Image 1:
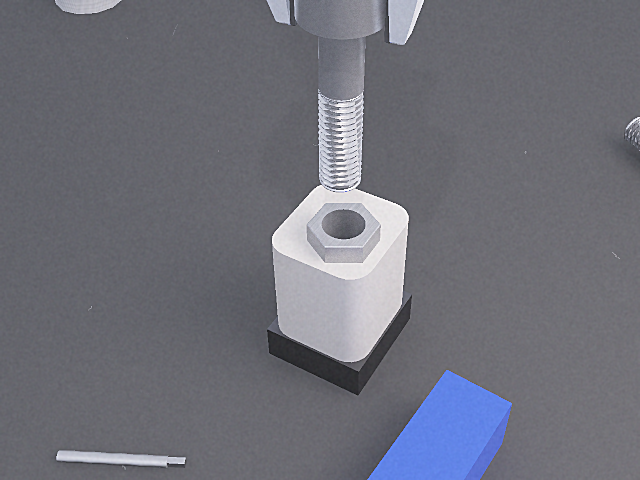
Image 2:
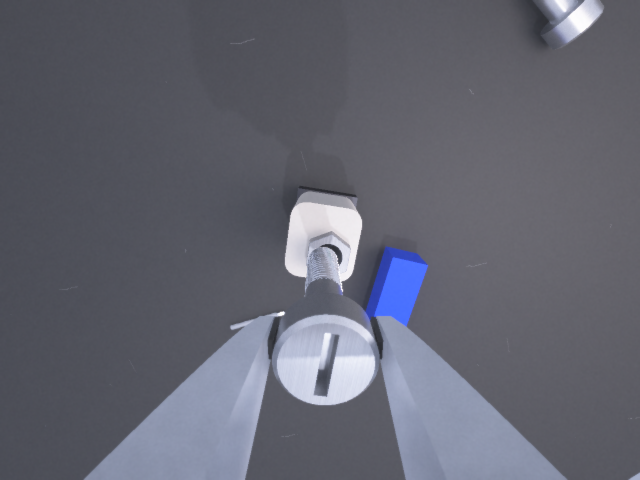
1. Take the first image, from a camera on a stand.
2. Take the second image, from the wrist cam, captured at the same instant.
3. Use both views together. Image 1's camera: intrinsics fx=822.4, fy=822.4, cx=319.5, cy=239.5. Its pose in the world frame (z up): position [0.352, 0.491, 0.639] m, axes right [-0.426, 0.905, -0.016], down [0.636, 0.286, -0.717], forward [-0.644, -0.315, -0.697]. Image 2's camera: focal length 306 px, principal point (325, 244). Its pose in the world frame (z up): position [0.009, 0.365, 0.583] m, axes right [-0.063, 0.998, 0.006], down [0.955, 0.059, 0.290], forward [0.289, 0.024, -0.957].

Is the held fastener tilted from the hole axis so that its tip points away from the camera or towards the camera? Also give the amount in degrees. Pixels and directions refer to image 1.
0.8° away
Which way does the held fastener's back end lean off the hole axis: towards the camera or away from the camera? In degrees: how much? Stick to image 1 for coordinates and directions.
0.8° towards
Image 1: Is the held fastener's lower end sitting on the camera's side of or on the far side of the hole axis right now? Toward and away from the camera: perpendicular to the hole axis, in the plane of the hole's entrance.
Far side
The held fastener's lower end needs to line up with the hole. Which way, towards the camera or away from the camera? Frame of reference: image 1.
Towards
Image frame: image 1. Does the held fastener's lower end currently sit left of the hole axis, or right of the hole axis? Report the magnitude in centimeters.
0.2 cm left
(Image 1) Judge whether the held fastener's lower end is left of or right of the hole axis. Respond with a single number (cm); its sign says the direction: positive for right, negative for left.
-0.2
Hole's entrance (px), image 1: (343, 224)
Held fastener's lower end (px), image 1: (339, 179)
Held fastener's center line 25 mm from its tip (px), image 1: (340, 137)
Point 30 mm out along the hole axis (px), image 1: (343, 176)
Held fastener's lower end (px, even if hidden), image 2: (322, 260)
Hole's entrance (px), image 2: (328, 257)
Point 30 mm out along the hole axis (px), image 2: (329, 272)
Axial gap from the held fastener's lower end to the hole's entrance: 2.2 cm
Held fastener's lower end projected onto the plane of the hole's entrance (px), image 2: (322, 250)
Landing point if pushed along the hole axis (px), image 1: (339, 214)
